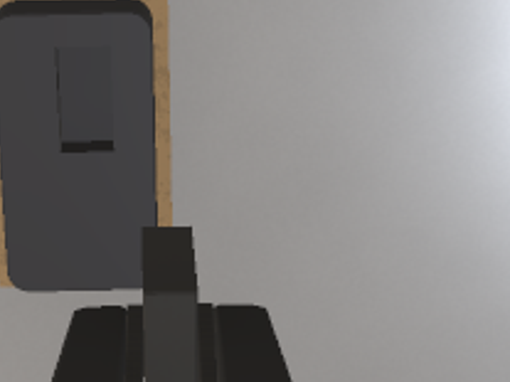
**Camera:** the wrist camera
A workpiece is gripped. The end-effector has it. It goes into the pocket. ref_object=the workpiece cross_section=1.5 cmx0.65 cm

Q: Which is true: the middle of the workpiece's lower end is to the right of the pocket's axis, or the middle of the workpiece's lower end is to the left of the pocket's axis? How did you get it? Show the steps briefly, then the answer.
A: Leading end at (167, 278), pocket at (85, 100)
Gap along the axis ≈ 45.1 mm
Pushed straight in, it lands at (163, 159)
Its miss has a component of 80.3 px to the right
Scale that way ≈ 6.42 px/mm
Offset = 80.3 / 6.42 = 12.5 mm
Final answer: Right
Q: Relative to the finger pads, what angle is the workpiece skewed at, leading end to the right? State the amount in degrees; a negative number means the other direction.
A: -1
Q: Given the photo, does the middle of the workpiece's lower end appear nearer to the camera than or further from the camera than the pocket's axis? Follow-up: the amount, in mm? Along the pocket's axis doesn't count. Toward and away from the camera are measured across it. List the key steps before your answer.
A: Leading end at (167, 278), pocket at (85, 100)
Gap along the axis ≈ 45.1 mm
Pushed straight in, it lands at (163, 159)
Its miss has a component of 56.3 px further from the camera
Scale that way ≈ 6.13 px/mm
Offset = 56.3 / 6.13 = 9.2 mm
Final answer: 9.2 mm further
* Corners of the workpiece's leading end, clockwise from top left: (141, 226), (191, 225), (192, 329), (143, 330)
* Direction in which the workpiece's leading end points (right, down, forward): [-0.02, -0.45, 0.89]
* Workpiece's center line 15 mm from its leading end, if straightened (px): (168, 329)
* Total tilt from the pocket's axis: 1°
